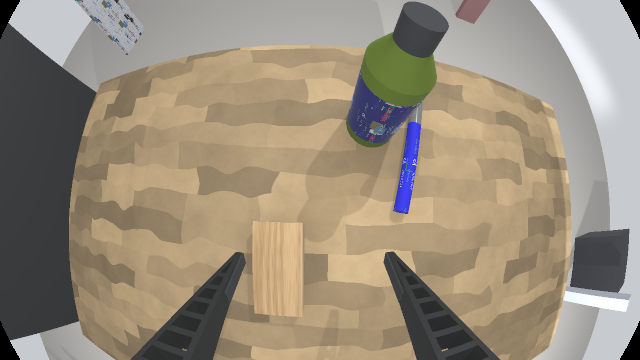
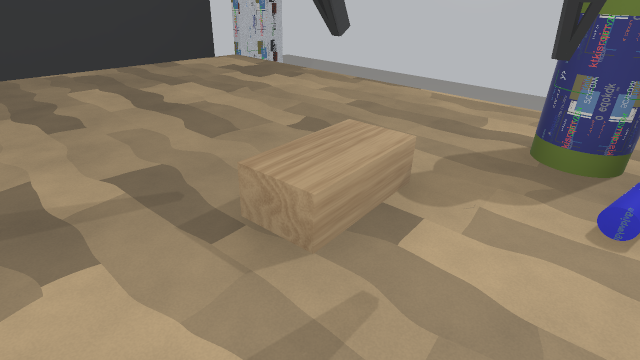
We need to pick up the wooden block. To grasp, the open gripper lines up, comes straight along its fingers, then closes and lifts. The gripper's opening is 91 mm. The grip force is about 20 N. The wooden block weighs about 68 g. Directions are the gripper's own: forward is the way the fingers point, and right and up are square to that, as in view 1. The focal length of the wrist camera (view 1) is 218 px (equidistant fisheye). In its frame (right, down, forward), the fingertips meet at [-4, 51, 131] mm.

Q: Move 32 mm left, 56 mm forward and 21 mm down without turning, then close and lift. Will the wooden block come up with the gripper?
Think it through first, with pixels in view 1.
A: Open fingertips: [233, 234] and [330, 237]
Their height above the table: 22 mm
Way in: clear.
The fingers overlap it by 10 mm from their tips.
Width at the pads: 45 mm
Once gripped, the pads press on it head-on.
Weight: about 68 g
Center of mass: [279, 267]
The pads can hold that.
Answer: Yes.
